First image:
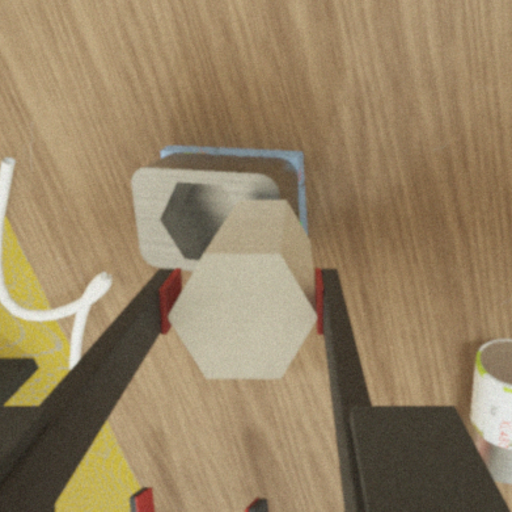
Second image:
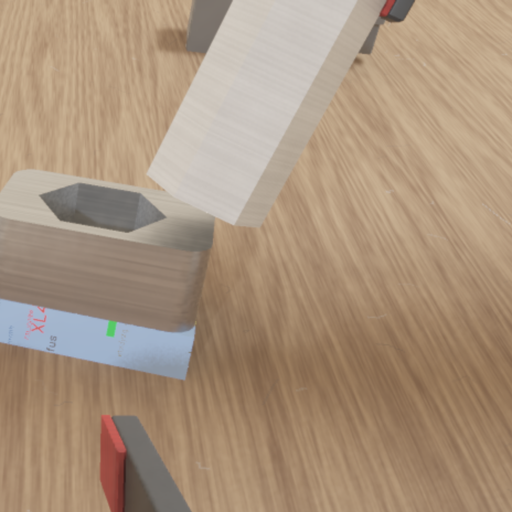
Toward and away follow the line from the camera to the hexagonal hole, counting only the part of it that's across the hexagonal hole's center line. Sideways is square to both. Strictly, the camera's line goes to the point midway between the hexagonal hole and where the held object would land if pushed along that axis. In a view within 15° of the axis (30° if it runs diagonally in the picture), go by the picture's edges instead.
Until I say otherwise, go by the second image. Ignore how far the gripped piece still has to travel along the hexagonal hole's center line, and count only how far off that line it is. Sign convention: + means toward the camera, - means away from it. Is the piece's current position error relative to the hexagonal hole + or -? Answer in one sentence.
The error is +.
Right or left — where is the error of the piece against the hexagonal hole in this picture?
Right
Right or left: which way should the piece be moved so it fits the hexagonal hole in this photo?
left
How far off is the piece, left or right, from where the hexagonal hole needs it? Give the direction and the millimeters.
30.7 mm right
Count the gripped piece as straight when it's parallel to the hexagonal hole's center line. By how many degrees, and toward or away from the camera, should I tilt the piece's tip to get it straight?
10 degrees, away from the camera.
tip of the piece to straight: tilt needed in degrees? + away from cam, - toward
+10°
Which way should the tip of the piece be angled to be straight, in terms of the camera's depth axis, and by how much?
Away from the camera, 10°
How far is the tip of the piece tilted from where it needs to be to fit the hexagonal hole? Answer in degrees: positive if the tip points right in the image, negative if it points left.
-16°
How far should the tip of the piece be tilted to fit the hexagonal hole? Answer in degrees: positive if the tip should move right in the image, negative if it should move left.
+16°
